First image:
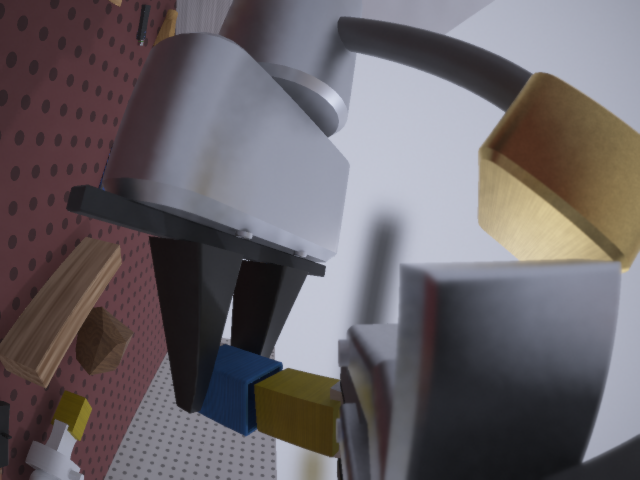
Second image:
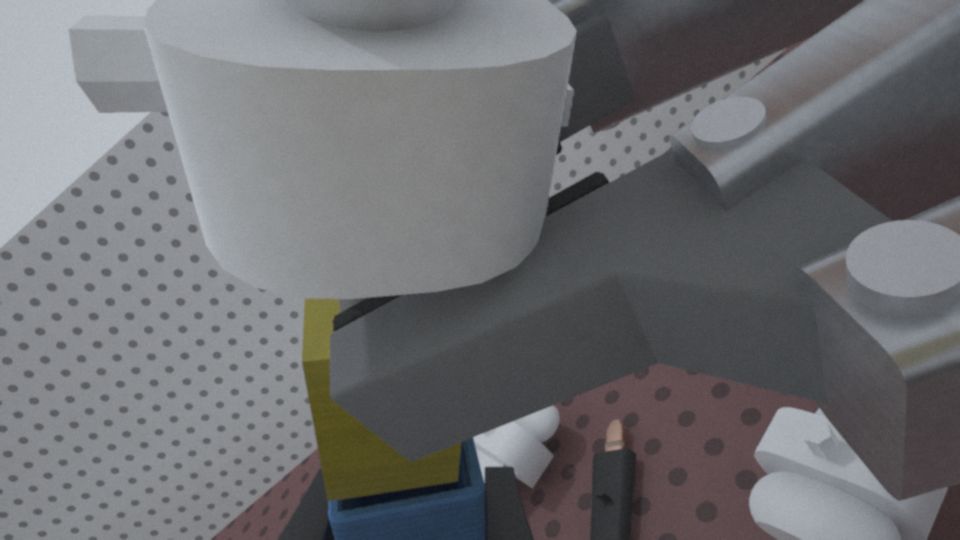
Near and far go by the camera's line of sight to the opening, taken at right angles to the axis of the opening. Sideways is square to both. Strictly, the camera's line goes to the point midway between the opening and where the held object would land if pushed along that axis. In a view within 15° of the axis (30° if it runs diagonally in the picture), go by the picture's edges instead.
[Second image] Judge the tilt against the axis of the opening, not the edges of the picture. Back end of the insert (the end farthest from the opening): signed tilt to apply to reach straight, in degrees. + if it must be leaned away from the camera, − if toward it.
5°
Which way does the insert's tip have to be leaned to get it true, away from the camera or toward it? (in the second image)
Toward
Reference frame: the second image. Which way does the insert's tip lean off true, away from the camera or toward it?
Away
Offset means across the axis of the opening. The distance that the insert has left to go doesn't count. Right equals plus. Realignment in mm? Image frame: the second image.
1.8 mm
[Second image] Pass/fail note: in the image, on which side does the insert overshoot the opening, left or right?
Left
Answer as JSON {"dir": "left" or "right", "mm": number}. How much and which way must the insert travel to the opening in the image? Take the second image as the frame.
{"dir": "right", "mm": 1.8}
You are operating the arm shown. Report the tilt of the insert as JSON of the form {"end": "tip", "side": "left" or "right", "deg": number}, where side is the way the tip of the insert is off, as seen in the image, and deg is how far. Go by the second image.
{"end": "tip", "side": "left", "deg": 4}
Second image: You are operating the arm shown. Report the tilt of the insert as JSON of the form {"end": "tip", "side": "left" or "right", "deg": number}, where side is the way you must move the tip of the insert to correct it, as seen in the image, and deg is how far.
{"end": "tip", "side": "right", "deg": 4}
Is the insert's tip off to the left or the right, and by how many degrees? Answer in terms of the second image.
The left, 4°
